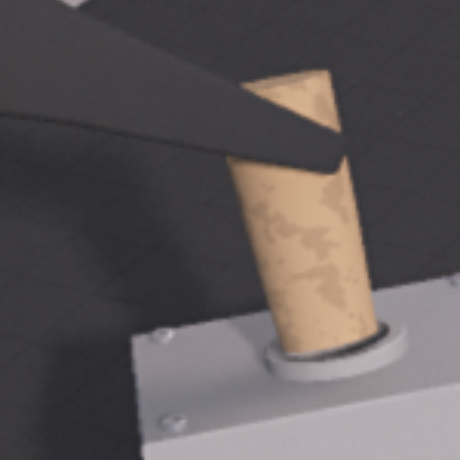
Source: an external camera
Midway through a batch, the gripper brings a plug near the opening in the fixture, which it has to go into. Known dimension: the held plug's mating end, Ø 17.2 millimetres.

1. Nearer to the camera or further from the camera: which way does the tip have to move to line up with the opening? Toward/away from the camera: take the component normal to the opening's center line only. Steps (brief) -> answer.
Tip at (329, 338), opening at (335, 337)
Gap along the axis ≈ 2.3 mm
Pushed straight in, it lands at (332, 352)
Its miss has a component of 14.0 px nearer to the camera
Scale that way ≈ 1.96 px/mm
Offset = 14.0 / 1.96 = 7.1 mm
So: further
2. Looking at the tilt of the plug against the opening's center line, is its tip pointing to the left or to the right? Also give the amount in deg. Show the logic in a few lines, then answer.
Tip at (329, 338)
30 mm back along its center line: (285, 150)
If it were straight, that would be at (294, 153)
The difference has a component of 8.8 px to the left
At about 6.64 px/mm, that's 8.8 / 6.64 = 1.3 mm
Its tail end leans asin(1.3 / 30) = 2° that way, so its tip points to the right
So: 2° right
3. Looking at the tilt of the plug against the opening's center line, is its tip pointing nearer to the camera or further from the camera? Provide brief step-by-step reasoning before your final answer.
Tip at (329, 338)
30 mm back along its center line: (285, 150)
If it were straight, that would be at (294, 153)
The difference has a component of 6.5 px further from the camera
At about 1.59 px/mm, that's 6.5 / 1.59 = 4.1 mm
Its tail end leans asin(4.1 / 30) = 8° that way, so its tip points nearer to the camera
So: nearer
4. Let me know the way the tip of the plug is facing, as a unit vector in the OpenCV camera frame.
[0.19, 0.95, 0.24]
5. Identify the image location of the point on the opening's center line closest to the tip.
(332, 324)
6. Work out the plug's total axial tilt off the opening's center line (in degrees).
8
